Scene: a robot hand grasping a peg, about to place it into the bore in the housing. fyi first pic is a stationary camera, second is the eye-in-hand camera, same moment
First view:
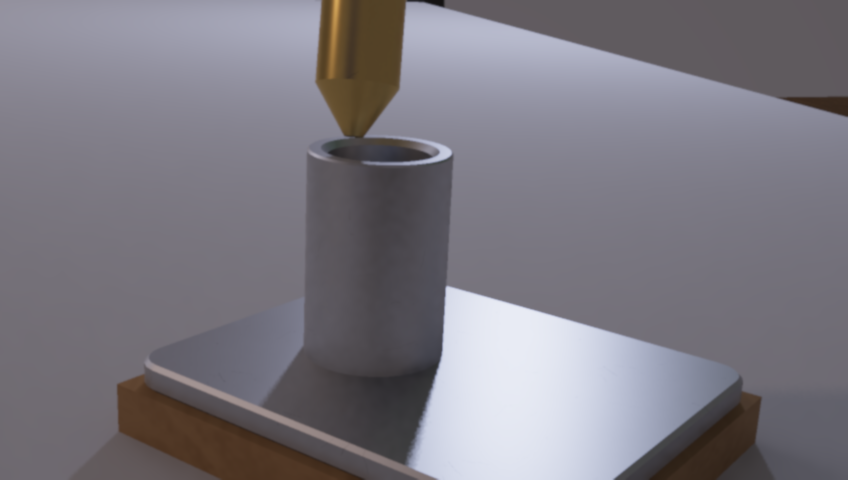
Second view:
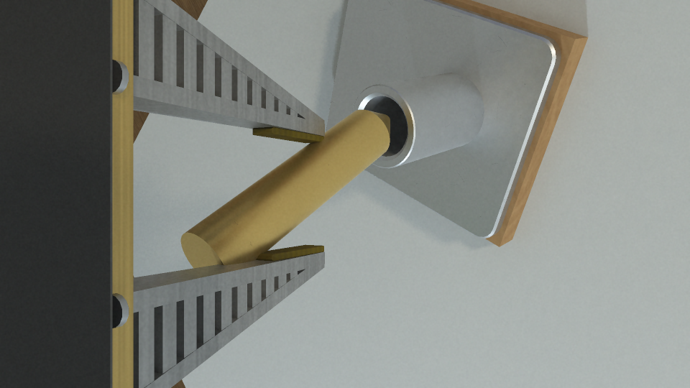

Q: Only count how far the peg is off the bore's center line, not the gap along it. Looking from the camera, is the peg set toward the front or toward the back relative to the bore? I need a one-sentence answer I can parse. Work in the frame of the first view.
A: It is set toward the front.
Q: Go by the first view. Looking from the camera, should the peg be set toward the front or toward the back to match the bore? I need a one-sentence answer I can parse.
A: It should be set toward the back.
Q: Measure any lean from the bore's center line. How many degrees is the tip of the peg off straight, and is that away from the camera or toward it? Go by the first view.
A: 17.1°, toward the camera
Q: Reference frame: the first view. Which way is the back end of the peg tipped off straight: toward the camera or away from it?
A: The back end is tipped away from the camera.
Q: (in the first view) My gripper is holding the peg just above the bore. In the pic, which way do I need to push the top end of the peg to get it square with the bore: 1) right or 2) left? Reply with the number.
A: 2
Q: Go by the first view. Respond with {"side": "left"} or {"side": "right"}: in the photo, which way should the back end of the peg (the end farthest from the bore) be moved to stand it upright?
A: {"side": "left"}
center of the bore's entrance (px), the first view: (380, 149)
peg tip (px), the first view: (353, 136)
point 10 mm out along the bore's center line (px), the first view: (382, 96)
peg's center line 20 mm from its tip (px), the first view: (361, 29)
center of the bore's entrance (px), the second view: (380, 127)
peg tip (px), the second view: (385, 119)
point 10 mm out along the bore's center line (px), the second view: (360, 132)
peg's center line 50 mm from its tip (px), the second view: (279, 201)
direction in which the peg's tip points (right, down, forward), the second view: [0.60, -0.51, 0.61]
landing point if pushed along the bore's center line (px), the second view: (390, 118)
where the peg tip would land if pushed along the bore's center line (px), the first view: (353, 149)
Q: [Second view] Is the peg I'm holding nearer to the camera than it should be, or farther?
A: It's nearer than it should be.
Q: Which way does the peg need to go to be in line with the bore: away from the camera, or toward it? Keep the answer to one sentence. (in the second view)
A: It needs to go away from the camera.
